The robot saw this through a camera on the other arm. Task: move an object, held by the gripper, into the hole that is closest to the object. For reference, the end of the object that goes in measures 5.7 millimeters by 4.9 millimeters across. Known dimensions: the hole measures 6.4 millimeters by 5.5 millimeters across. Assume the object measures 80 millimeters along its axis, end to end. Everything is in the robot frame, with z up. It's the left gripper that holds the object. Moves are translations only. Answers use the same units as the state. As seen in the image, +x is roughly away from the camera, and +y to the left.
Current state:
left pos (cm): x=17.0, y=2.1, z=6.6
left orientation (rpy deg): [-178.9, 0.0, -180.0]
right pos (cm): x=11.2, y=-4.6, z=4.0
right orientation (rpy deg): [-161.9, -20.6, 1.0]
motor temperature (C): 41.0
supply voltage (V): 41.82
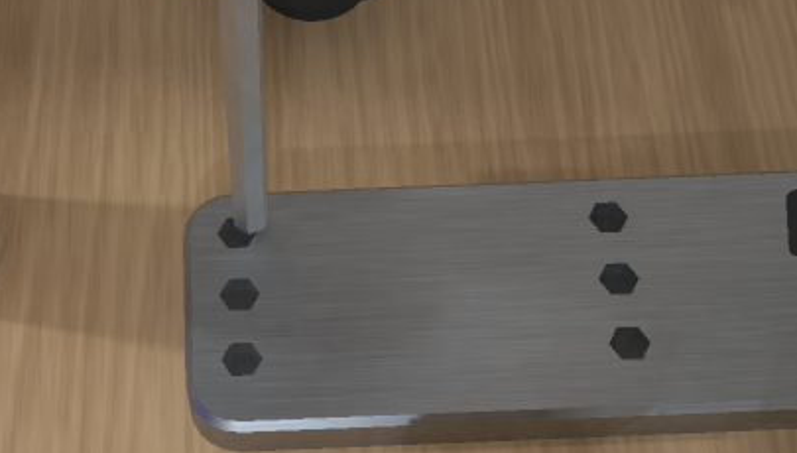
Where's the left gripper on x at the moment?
17.0 cm

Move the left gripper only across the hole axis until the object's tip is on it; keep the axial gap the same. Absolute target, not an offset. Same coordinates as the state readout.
x=16.8, y=2.3, z=6.6
